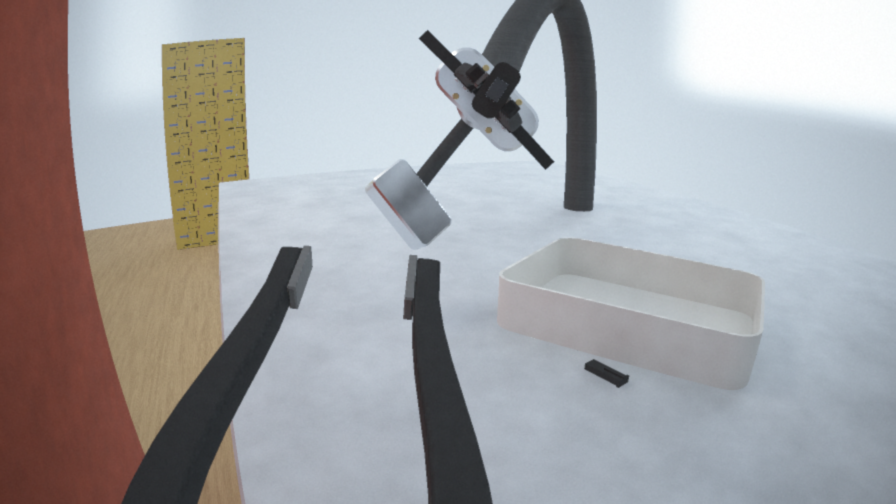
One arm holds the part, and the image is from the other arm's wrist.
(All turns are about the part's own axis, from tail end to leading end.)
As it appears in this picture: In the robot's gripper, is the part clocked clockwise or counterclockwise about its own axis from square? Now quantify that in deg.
Counterclockwise, 13°
